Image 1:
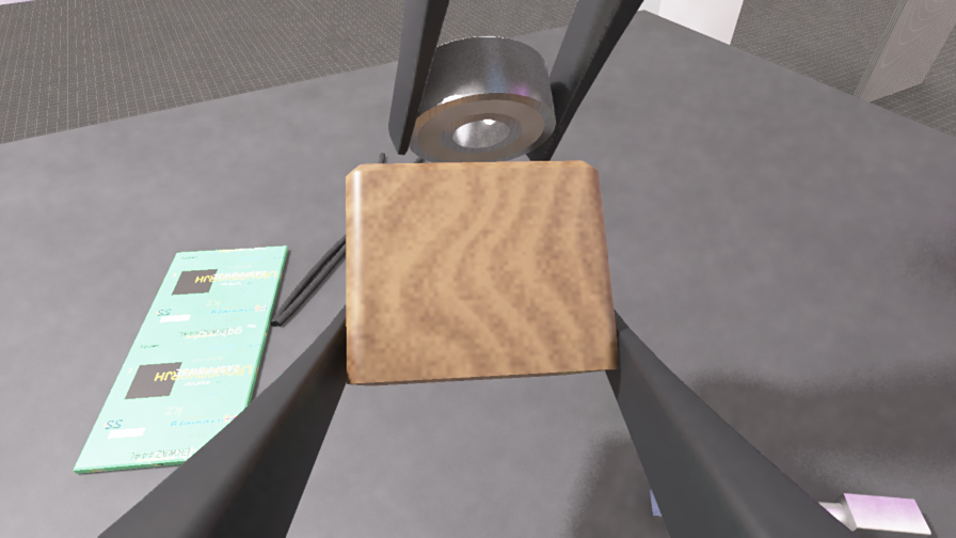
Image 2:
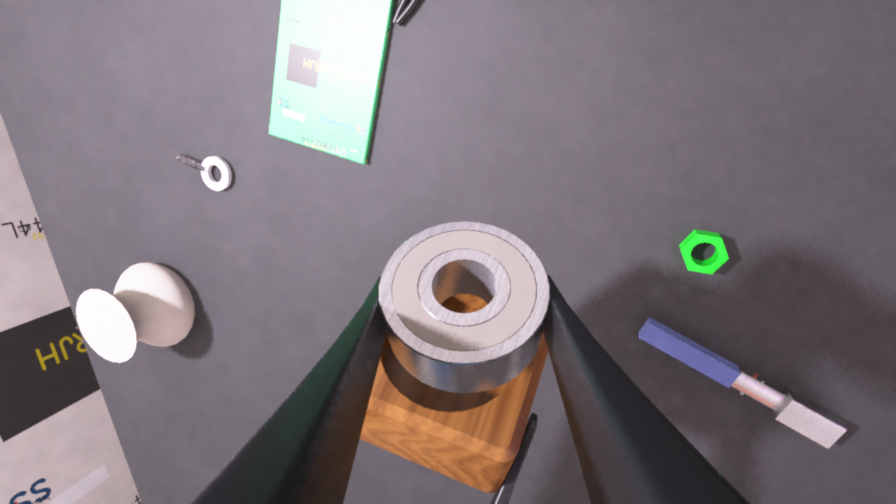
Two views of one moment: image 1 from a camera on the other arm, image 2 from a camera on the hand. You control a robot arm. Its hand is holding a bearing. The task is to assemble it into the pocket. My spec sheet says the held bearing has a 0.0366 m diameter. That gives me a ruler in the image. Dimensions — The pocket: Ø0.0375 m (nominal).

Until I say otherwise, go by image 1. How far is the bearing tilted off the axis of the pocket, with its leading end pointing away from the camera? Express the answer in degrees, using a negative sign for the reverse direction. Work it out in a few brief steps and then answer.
Leading end at (481, 134)
10 mm back along its center line: (476, 98)
If it were straight, that would be at (478, 97)
The difference has a component of 0.4 px away from the camera
At about 2.09 px/mm, that's 0.4 / 2.09 = 0.2 mm
Its tail end leans asin(0.2 / 10) = 1° that way, so its leading end points towards the camera
Final answer: -1
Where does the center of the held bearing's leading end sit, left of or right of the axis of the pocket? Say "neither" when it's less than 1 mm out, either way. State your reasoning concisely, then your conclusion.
Leading end at (481, 134), pocket at (470, 198)
Gap along the axis ≈ 16.1 mm
Pushed straight in, it lands at (485, 197)
Its miss has a component of 14.3 px right
Scale that way ≈ 4.2 px/mm
Offset = 14.3 / 4.2 = 3.4 mm
Final answer: right
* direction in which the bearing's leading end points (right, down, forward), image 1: [0.11, 0.97, -0.23]
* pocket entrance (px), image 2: (451, 340)
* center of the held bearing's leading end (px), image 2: (464, 318)
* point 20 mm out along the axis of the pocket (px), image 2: (452, 303)
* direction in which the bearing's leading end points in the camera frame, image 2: [0.03, 0.61, 0.79]
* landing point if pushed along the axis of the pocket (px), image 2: (462, 347)
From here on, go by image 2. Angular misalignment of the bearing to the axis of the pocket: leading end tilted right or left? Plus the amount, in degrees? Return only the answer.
right, 3°
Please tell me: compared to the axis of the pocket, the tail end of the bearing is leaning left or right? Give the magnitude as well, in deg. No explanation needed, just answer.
left, 3°
